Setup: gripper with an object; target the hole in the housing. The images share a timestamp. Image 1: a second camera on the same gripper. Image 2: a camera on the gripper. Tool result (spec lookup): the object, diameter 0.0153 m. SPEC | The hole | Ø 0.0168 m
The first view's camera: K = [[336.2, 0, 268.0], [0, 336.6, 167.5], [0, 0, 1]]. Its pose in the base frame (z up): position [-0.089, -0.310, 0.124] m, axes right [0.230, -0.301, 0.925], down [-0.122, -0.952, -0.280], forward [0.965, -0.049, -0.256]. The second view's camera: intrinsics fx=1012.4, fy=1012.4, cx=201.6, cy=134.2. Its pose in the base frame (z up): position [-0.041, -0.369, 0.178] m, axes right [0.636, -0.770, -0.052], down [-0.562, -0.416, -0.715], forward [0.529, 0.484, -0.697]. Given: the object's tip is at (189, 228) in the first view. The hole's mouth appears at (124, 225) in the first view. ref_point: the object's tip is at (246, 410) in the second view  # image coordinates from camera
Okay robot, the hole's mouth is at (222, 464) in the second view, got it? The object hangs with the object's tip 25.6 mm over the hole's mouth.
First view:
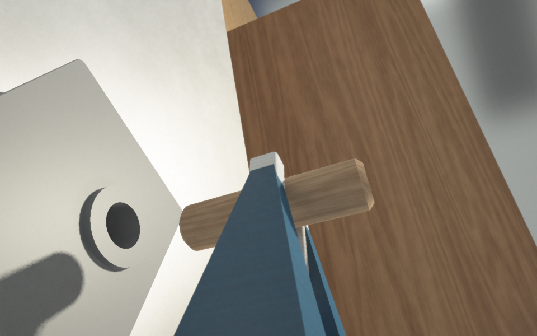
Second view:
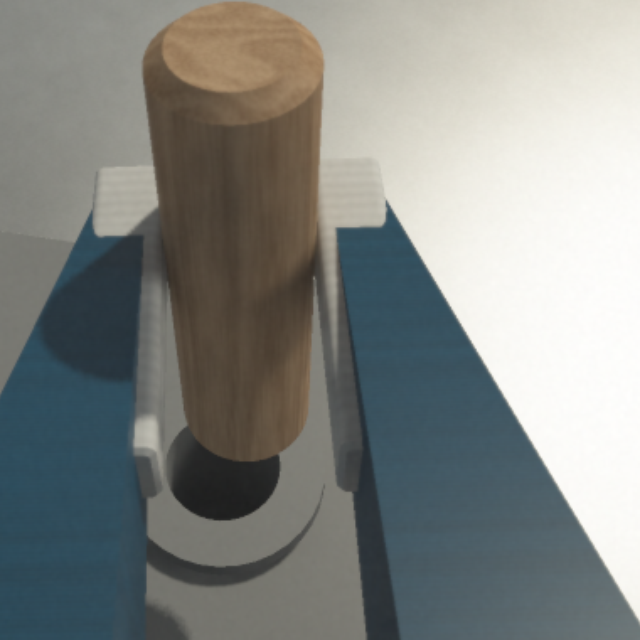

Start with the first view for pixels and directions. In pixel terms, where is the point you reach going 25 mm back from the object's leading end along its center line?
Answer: (258, 210)

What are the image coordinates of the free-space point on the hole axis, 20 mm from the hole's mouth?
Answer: (171, 211)

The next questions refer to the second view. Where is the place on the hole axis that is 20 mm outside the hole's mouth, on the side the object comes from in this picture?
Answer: (217, 391)

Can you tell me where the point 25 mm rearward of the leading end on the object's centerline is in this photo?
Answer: (241, 290)

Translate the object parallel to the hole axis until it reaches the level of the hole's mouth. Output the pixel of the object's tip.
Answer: (250, 505)

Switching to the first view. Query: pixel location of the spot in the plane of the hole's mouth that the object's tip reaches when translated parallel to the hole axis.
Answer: (125, 246)

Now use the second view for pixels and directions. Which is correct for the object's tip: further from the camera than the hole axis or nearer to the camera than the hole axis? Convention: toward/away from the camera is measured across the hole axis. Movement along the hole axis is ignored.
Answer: nearer

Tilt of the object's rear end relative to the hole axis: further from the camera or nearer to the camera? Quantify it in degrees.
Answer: nearer, 1°

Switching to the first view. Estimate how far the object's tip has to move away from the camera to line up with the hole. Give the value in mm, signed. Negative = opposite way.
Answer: 1.5

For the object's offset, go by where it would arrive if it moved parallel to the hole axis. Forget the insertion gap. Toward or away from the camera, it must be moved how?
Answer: Away from the camera
